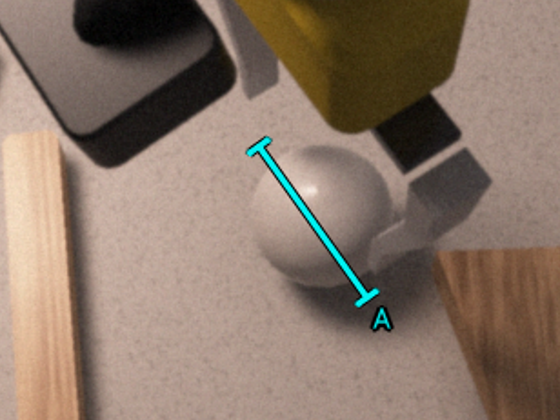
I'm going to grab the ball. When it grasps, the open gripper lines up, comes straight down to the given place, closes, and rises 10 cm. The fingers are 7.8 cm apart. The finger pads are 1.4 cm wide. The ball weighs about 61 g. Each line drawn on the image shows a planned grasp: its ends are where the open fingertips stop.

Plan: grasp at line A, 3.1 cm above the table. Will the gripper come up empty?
No
